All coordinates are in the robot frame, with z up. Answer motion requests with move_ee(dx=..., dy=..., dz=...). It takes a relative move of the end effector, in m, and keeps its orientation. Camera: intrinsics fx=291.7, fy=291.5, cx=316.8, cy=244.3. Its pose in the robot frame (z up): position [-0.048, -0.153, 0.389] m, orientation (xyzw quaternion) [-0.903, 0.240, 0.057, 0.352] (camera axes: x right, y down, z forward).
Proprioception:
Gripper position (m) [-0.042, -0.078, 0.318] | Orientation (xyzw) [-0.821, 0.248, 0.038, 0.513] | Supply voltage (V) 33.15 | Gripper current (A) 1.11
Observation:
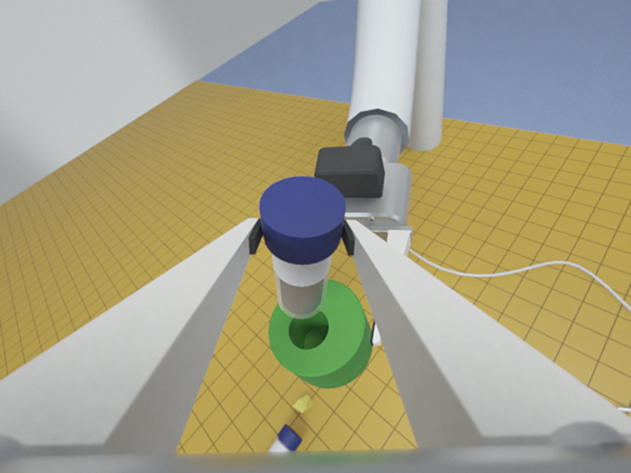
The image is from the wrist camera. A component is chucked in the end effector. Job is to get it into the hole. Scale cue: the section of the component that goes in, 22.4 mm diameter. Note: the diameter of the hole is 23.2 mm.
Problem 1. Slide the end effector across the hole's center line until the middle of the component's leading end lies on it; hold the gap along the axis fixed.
move_ee(dx=-0.007, dy=-0.002, dz=0.000)
